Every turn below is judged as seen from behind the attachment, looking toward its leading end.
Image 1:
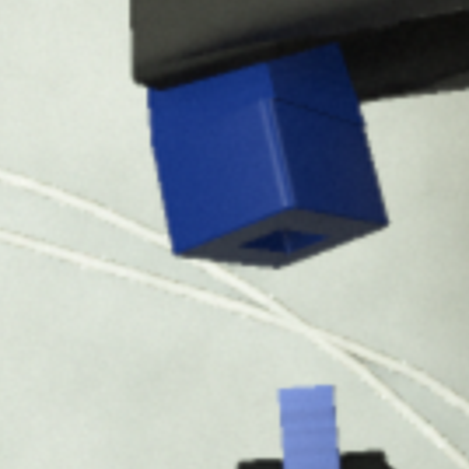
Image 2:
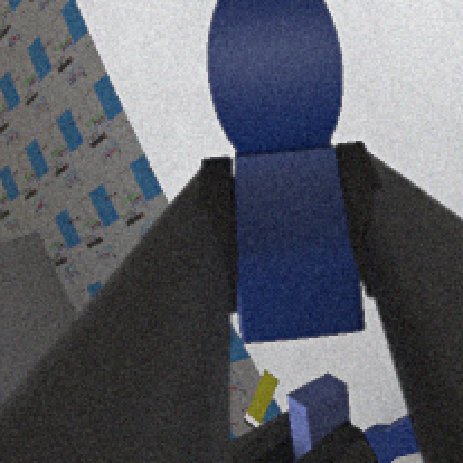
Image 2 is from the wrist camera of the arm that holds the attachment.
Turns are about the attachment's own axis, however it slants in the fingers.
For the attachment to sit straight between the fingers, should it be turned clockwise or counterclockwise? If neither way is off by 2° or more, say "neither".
neither
